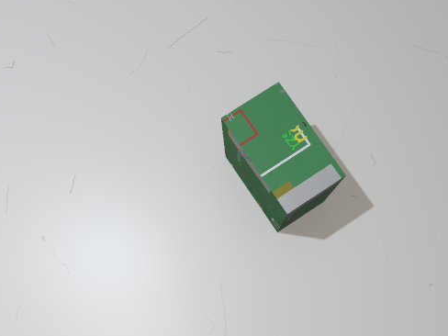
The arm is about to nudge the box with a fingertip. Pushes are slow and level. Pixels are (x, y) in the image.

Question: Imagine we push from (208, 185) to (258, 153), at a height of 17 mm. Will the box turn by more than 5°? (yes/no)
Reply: yes
